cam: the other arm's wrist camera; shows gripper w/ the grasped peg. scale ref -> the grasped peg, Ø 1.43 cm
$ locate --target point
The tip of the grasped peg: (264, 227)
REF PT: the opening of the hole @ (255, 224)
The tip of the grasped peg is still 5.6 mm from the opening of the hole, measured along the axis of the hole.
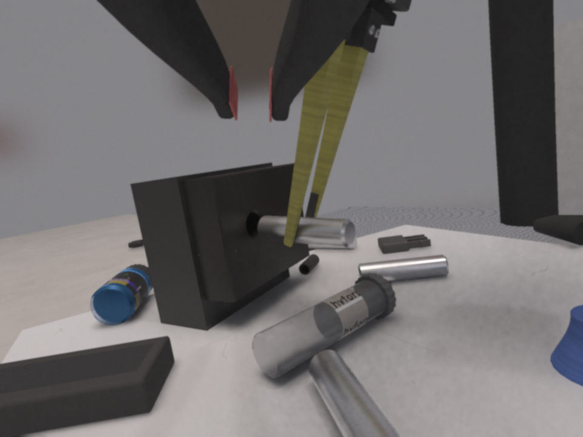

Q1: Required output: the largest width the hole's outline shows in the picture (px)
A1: 25 px
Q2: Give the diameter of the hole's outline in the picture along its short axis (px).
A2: 15 px
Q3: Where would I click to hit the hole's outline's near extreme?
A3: (247, 224)
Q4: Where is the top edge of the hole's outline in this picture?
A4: (255, 212)
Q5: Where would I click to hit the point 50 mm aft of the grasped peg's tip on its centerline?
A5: (338, 232)
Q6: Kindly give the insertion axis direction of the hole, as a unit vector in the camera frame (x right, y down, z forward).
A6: [-0.84, 0.04, 0.54]
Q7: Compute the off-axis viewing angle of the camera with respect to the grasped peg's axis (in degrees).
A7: 49 degrees
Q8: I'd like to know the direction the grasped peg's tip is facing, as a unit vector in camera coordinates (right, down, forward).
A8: [-0.80, -0.03, 0.60]
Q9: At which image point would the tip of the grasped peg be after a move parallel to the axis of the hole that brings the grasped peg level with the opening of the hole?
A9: (256, 228)
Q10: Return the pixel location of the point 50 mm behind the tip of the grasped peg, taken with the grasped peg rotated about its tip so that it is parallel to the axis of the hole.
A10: (342, 224)
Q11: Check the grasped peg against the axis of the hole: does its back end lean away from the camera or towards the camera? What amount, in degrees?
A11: Towards, 4 degrees
